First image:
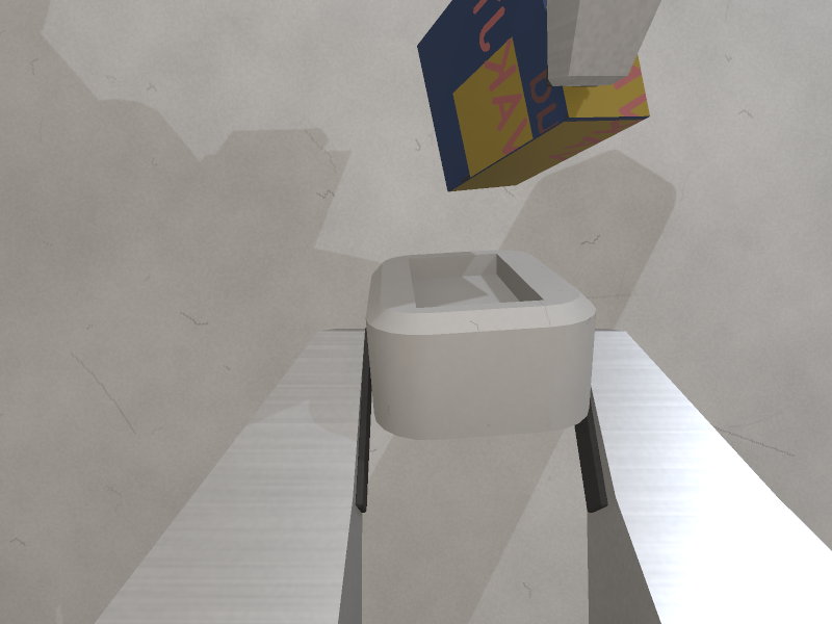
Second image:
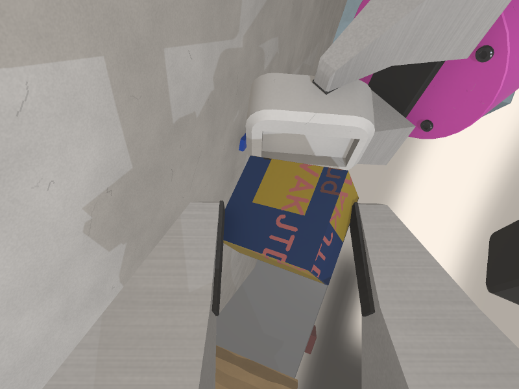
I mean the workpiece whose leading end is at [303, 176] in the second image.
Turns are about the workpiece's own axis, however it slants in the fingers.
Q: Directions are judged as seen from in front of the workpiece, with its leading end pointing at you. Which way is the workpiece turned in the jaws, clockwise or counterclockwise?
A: clockwise
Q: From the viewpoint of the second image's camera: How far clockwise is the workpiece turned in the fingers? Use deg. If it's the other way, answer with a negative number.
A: -28.4
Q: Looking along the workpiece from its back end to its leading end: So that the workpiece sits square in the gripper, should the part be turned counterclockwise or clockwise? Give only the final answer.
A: clockwise
